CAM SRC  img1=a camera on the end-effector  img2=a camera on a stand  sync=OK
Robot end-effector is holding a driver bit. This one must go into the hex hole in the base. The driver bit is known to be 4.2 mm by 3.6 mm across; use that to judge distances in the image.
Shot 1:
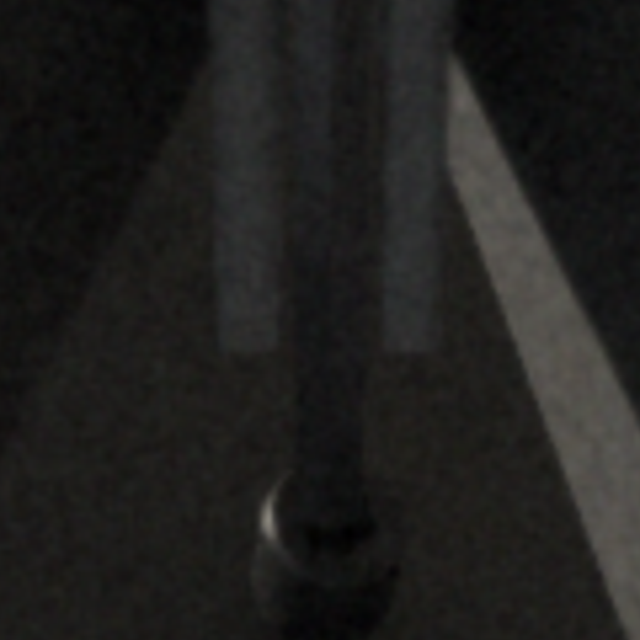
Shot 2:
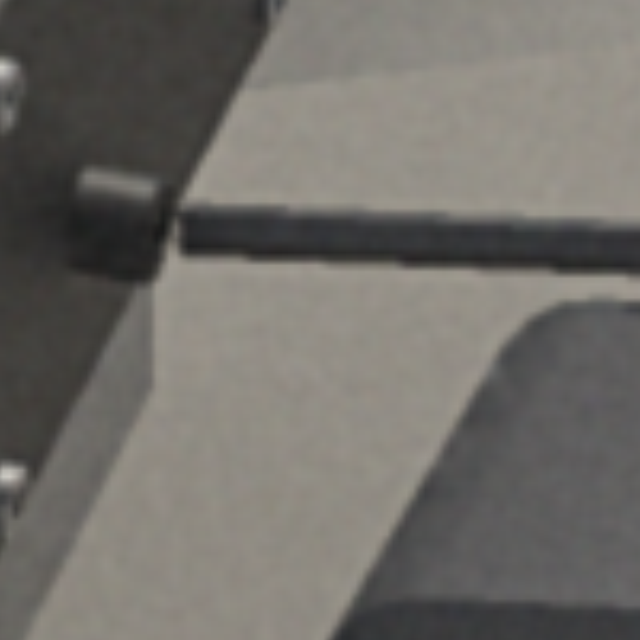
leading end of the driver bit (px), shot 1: (328, 502)
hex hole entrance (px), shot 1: (337, 517)
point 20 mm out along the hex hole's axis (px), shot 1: (391, 279)
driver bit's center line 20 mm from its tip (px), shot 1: (330, 248)
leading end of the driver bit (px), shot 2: (180, 229)
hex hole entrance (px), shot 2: (160, 233)
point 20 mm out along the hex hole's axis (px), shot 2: (422, 281)
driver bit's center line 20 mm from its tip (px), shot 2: (445, 240)
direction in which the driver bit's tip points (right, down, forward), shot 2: [-0.98, -0.03, 0.17]
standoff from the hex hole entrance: 2 mm
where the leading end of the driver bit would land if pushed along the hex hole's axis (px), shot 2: (160, 226)
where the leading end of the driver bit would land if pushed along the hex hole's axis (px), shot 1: (325, 519)

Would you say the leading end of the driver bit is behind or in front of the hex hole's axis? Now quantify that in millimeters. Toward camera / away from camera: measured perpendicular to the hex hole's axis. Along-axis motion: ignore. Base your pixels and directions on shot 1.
0 mm

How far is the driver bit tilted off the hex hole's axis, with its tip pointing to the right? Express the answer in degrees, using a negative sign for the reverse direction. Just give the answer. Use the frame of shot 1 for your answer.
8

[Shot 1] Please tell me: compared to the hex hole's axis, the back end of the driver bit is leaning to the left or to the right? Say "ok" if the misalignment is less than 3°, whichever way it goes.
left

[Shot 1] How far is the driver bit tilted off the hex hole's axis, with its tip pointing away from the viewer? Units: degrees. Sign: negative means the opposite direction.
-1

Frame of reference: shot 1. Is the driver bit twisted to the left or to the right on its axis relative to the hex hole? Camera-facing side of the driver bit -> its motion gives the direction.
left

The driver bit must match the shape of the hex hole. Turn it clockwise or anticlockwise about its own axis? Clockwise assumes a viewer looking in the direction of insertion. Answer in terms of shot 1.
anticlockwise

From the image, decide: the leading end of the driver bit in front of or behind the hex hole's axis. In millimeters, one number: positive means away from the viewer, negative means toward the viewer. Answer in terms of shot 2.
0
